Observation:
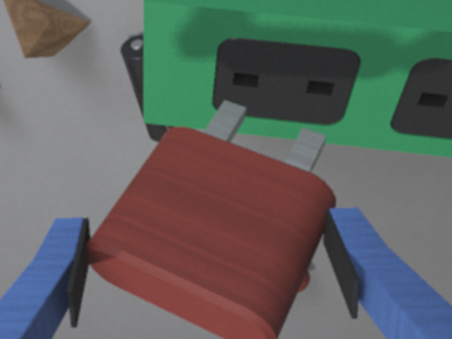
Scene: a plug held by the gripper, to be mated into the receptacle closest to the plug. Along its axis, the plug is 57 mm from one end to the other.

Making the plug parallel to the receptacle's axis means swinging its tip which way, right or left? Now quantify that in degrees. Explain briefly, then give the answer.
Tip at (274, 121)
50 mm back along its center line: (187, 273)
If it were straight, that would be at (269, 297)
The difference has a component of 82.8 px left
At about 4.67 px/mm, that's 82.8 / 4.67 = 17.7 mm
Its back end leans asin(17.7 / 50) = 21° that way, so its tip points right
So: left, 21°

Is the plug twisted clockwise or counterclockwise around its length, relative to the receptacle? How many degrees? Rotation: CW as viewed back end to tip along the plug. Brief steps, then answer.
Across its tip, its midline runs from (225, 104) to (326, 139)
Matched to the receptacle, that would run from (225, 101) to (325, 141)
So it's rolled about 4° counterclockwise
So: counterclockwise, 4°

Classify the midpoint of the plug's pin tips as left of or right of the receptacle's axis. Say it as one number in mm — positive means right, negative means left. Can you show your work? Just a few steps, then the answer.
Tip at (274, 121), receptacle at (282, 84)
Gap along the axis ≈ 24.1 mm
Pushed straight in, it lands at (275, 58)
Its miss has a component of 7.7 px left
Scale that way ≈ 3.47 px/mm
Offset = 7.7 / 3.47 = 2.2 mm
So: -2.2

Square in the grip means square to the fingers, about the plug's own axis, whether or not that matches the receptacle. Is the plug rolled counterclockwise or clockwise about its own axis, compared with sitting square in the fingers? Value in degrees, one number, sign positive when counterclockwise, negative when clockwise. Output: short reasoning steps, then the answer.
Across its tip, its midline runs from (225, 104) to (326, 139)
Square in the fingers, that would run from (225, 104) to (326, 139)
So it's rolled about 0°
So: 0

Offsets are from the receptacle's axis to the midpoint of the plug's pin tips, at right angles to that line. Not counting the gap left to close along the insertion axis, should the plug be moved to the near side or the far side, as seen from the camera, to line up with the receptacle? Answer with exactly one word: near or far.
far

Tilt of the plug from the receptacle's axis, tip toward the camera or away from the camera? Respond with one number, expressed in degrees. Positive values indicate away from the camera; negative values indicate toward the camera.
2

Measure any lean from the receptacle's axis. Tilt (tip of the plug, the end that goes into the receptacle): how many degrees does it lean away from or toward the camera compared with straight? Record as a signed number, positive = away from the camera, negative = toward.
2°
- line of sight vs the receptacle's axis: 45°
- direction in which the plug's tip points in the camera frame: [0.47, -0.63, 0.62]
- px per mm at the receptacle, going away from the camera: 2.4
